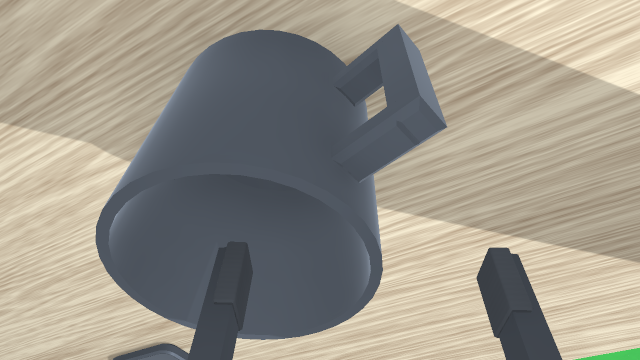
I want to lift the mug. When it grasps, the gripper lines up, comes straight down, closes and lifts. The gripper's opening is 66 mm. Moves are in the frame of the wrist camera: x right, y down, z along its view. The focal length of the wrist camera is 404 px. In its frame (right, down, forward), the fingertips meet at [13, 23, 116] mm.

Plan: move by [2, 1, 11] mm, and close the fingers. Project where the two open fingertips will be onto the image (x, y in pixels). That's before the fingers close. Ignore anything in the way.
[262, 254] and [474, 258]

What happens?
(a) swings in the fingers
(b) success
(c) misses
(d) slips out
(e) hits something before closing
b
